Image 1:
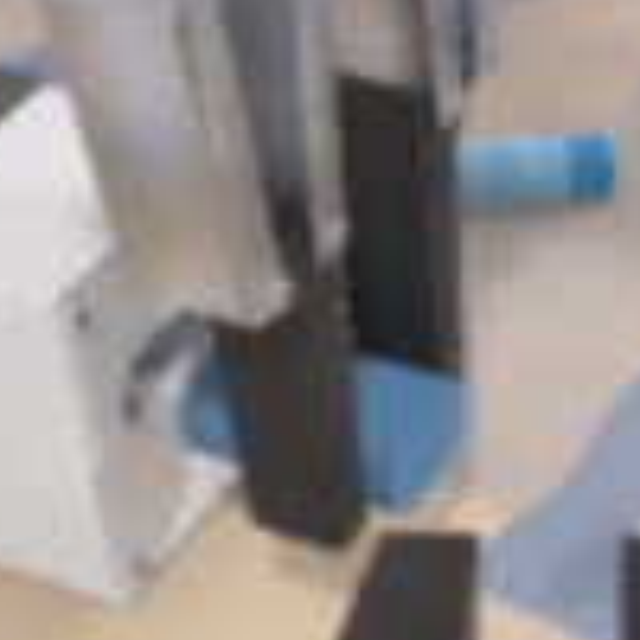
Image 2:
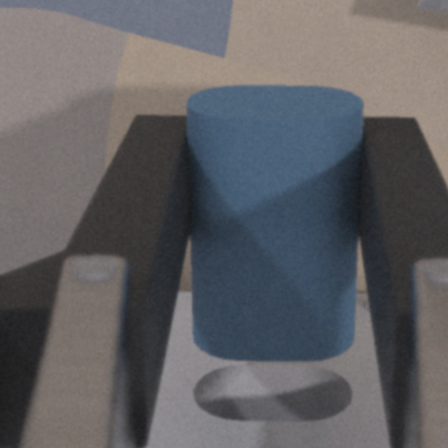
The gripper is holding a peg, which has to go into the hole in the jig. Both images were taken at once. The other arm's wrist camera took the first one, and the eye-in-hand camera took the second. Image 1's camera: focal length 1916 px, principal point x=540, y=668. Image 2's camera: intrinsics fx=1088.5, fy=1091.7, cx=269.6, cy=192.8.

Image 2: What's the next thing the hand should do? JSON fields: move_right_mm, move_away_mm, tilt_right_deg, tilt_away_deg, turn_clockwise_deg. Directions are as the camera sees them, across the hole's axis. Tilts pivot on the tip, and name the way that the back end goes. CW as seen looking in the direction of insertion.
{"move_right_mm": -0.1, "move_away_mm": 0.0, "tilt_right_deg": 0, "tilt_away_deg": 0, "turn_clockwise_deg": 0}
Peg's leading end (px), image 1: x=221, y=386
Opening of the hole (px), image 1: x=167, y=369
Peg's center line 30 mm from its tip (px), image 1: x=379, y=433
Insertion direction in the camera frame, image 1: [-0.91, -0.30, 0.30]
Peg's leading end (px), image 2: x=273, y=334
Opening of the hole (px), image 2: x=272, y=391
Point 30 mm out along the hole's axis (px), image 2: x=273, y=224
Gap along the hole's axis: 10.7 mm
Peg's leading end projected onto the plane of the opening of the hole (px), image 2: x=273, y=391
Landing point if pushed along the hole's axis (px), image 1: x=166, y=369
